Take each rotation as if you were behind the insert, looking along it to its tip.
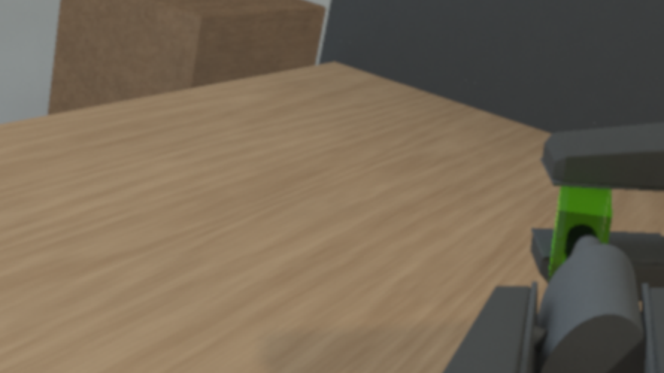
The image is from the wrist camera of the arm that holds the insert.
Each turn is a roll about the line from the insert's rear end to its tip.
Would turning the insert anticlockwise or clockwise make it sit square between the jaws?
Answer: anticlockwise
